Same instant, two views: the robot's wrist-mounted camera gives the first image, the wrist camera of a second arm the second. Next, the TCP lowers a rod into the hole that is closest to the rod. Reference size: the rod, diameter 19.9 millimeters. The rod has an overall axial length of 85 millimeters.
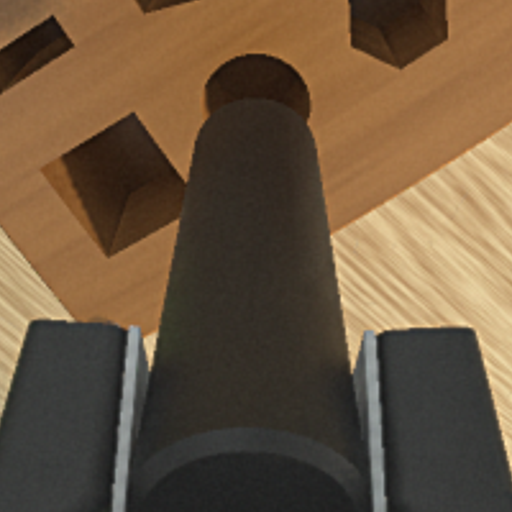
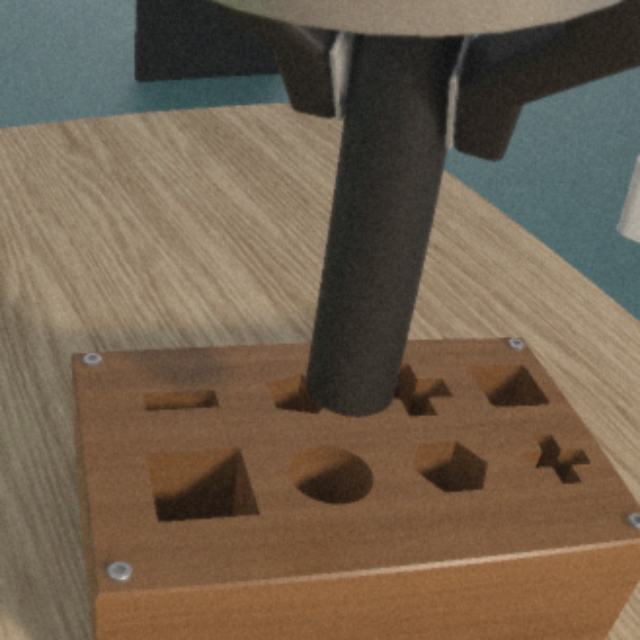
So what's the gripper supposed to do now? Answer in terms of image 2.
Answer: It's lined up and straight, so slide it straight in.
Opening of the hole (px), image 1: (255, 106)
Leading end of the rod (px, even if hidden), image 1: (255, 153)
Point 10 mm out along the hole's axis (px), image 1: (255, 123)
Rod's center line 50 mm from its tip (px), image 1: (252, 312)
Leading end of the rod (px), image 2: (348, 392)
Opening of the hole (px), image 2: (331, 474)
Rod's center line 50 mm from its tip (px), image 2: (387, 184)
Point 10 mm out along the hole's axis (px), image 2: (338, 442)
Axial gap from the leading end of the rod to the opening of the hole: 24.4 mm
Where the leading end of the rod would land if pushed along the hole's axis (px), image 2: (331, 474)
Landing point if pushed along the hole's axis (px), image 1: (256, 105)
